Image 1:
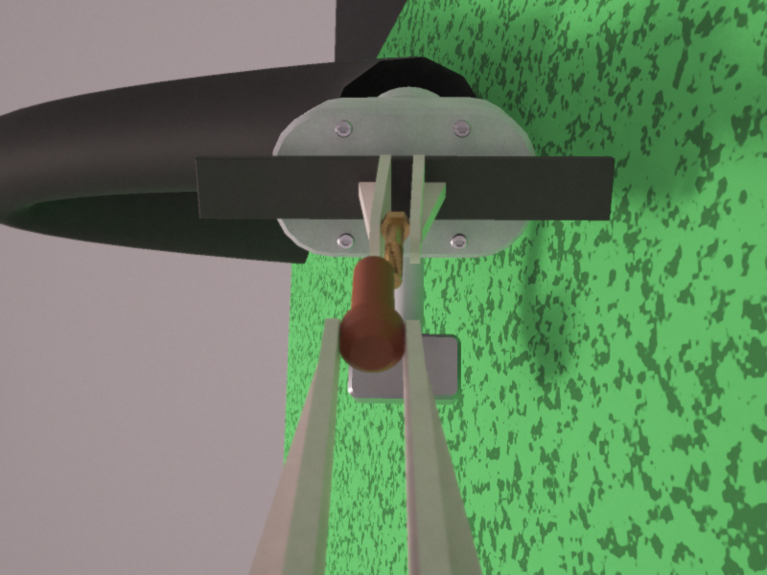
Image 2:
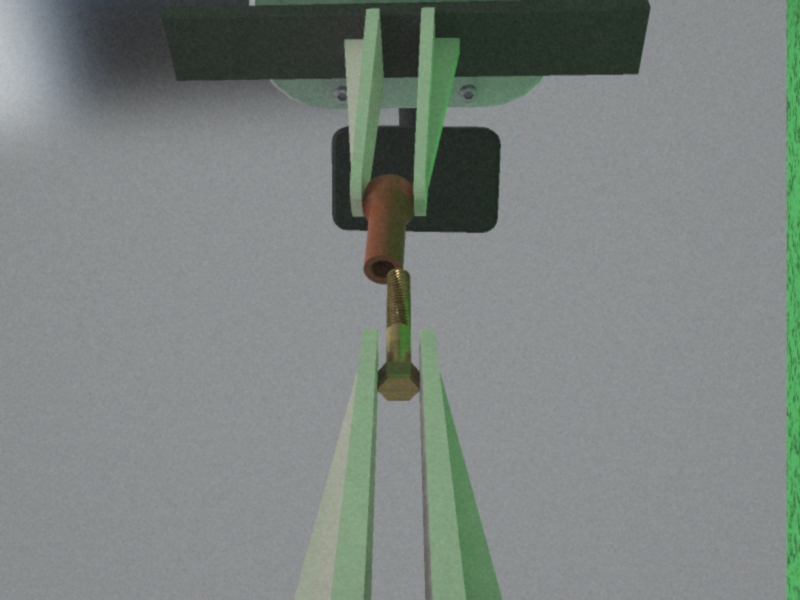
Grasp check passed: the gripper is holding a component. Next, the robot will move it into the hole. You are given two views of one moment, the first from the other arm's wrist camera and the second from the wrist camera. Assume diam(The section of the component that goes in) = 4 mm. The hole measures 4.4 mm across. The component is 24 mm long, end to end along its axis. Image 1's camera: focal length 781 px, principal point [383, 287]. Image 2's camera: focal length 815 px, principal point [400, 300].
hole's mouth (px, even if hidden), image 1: [373, 273]
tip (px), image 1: [391, 281]
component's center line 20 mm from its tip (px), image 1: [395, 232]
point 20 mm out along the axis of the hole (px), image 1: [374, 223]
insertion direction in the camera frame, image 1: [0.00, 0.52, -0.86]
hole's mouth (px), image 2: [383, 270]
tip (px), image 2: [398, 276]
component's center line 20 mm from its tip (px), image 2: [398, 369]
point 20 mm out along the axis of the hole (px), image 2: [376, 352]
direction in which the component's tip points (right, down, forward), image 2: [0.00, -0.72, 0.69]
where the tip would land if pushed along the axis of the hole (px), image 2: [401, 240]
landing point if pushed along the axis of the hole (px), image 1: [392, 307]
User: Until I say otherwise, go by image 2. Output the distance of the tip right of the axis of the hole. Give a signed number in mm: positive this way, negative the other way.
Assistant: 2.8
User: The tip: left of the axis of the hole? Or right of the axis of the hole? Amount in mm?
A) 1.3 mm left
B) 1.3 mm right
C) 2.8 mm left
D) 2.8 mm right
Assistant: D
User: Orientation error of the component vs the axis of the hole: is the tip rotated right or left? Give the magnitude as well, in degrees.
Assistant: left, 2.6°
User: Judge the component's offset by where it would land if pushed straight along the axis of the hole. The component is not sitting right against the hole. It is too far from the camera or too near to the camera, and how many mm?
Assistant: Too near to the camera, by 7.3 mm.
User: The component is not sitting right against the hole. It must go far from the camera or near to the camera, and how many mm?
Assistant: Far from the camera, by 7.3 mm.
